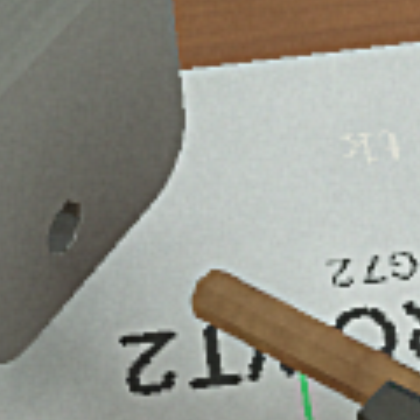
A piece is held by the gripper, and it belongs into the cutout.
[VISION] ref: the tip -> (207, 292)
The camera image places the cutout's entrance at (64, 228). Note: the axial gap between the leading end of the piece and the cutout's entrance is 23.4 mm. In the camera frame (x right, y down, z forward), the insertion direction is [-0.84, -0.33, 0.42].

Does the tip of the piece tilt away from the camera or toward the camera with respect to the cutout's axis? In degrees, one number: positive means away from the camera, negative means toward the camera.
11
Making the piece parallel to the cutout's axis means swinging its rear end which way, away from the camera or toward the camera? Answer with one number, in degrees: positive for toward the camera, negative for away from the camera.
-11
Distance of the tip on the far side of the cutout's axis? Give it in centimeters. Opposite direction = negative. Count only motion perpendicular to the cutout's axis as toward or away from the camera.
0.09
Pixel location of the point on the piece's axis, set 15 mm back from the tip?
(289, 335)
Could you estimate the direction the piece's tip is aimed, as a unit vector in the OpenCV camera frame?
[-0.72, -0.36, 0.59]
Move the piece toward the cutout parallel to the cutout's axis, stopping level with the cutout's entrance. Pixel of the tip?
(65, 233)
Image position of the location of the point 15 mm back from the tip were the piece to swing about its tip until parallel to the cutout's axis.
(302, 331)
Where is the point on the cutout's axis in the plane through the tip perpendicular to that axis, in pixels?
(206, 287)
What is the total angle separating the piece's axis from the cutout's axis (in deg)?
12
